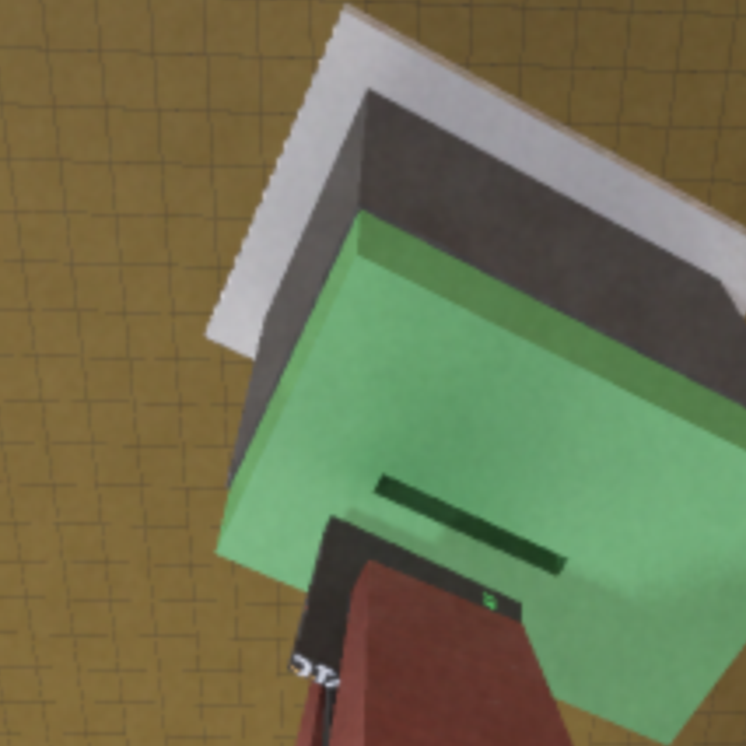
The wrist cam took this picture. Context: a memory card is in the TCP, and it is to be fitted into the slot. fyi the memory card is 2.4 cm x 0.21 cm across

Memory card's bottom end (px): x=423, y=565
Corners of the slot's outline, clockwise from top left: x=382, y=473, x=569, y=558, x=557, y=576, x=372, y=492
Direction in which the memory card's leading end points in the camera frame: [0.04, -0.53, 0.84]
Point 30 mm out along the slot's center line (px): x=486, y=665
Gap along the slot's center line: 6 mm
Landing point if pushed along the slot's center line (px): x=423, y=540
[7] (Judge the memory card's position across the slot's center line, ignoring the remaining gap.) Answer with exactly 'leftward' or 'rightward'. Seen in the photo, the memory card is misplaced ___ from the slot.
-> leftward
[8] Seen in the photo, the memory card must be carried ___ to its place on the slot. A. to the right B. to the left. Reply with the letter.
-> A
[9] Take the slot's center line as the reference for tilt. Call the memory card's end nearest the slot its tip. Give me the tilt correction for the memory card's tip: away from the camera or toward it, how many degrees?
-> Toward the camera, 3°
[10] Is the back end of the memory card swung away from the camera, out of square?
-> No
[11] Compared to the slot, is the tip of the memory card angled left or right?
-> Right.
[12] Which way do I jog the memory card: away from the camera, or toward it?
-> toward
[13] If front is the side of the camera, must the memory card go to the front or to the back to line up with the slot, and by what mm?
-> To the front, 1 mm.
